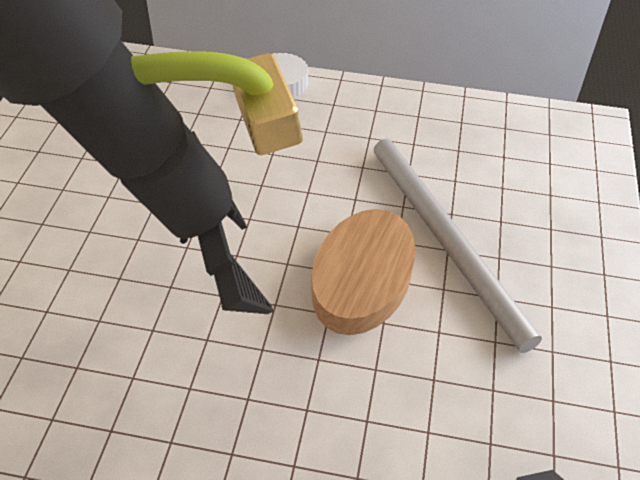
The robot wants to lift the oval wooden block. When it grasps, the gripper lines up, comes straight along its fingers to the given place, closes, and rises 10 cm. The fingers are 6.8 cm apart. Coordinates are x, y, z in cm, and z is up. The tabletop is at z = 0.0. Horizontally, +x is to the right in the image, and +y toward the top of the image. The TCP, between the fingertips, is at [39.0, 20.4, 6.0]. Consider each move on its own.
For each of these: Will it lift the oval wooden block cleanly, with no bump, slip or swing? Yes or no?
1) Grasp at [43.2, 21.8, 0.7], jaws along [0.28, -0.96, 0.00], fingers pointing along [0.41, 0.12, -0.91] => No
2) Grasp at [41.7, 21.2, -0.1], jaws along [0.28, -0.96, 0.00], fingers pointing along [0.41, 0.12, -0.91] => No
